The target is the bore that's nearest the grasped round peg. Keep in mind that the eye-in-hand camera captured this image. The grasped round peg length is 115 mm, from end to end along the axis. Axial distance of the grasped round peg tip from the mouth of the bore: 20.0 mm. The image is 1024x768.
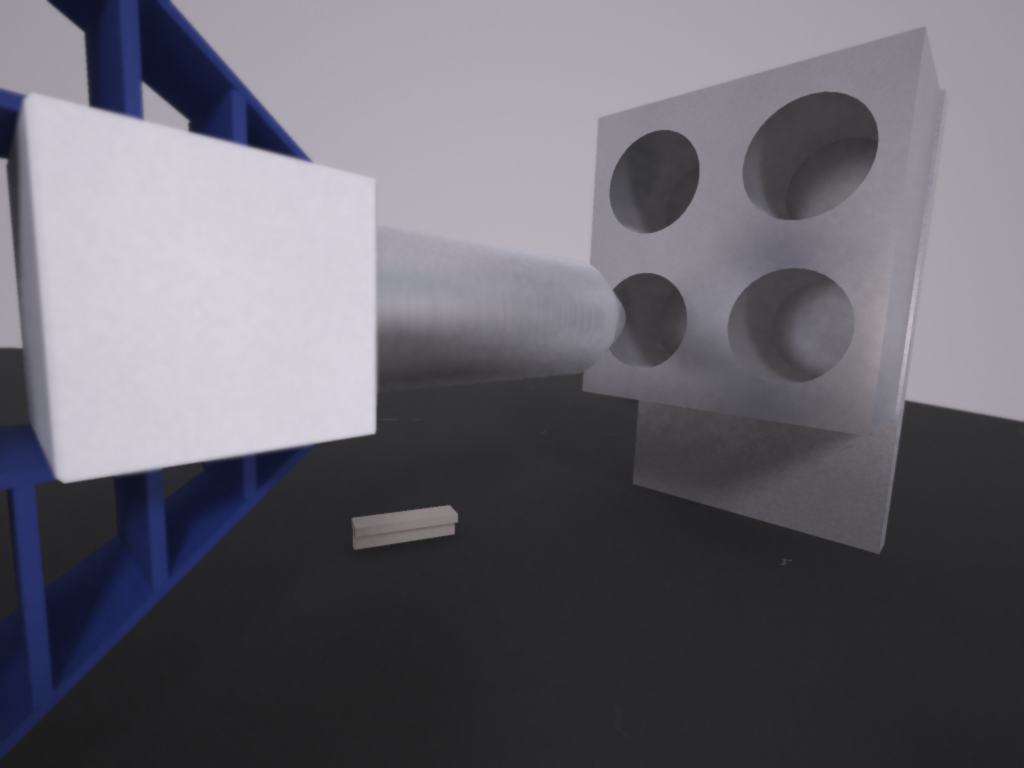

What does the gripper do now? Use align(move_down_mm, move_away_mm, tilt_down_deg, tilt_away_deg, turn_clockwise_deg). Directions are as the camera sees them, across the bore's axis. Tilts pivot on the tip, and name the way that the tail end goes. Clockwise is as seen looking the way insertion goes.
align(0.1, -0.1, 0, 0, 0)
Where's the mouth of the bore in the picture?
(641, 321)
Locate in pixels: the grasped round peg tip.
(604, 319)
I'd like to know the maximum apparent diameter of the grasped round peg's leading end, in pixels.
48 px
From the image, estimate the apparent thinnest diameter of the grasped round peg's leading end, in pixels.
40 px
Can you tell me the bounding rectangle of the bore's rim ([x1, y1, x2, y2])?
[601, 273, 687, 368]
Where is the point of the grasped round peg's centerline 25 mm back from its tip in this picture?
(546, 317)
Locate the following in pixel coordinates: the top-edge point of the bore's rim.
(645, 272)
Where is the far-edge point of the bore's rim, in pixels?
(601, 319)
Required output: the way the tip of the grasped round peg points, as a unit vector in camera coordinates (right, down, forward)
[0.69, -0.07, 0.72]
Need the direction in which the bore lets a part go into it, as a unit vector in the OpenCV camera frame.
[0.69, -0.07, 0.72]
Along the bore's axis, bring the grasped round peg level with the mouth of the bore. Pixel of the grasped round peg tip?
(641, 320)
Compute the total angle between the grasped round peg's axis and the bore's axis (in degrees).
0°
